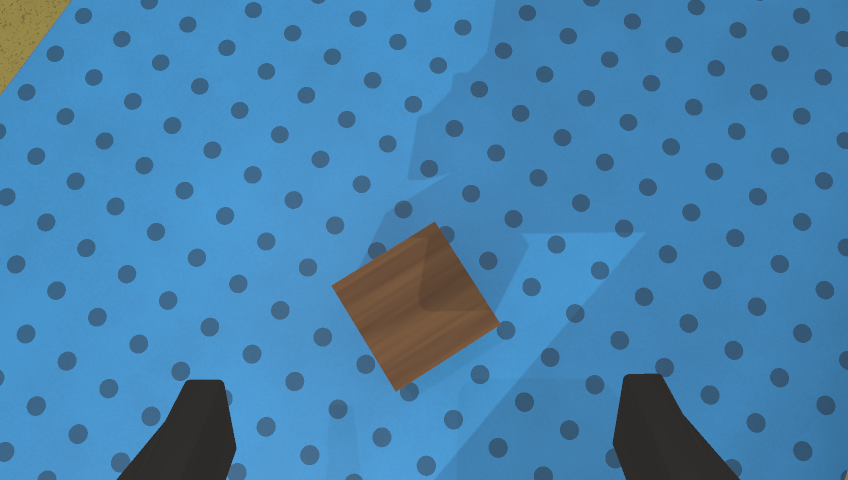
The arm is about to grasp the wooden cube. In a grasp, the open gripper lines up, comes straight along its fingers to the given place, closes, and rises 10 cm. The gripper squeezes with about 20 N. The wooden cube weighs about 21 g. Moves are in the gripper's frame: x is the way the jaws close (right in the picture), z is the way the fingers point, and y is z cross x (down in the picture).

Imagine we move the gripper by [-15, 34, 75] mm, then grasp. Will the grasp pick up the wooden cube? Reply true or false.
false

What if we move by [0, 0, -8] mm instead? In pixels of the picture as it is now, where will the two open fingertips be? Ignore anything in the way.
[218, 449] and [631, 443]

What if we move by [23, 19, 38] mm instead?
[384, 364] and [658, 360]

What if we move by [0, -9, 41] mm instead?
[275, 252] and [569, 248]
